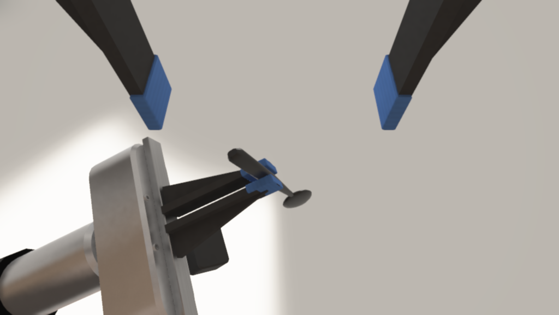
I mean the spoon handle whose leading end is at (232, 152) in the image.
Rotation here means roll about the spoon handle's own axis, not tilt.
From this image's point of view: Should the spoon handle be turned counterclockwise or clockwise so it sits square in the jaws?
clockwise
